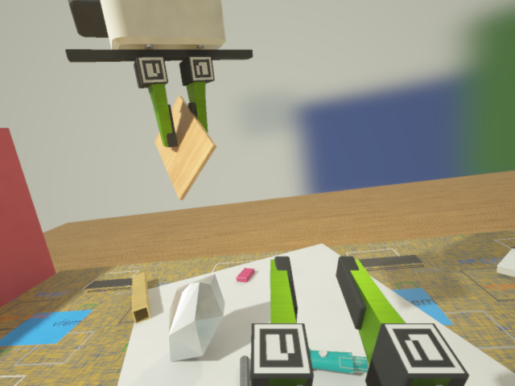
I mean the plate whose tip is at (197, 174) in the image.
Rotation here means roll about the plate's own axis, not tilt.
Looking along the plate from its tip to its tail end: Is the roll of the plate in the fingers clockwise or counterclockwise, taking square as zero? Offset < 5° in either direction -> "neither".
clockwise
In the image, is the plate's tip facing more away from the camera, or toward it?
toward
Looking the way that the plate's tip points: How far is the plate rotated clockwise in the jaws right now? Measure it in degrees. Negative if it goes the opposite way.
-31
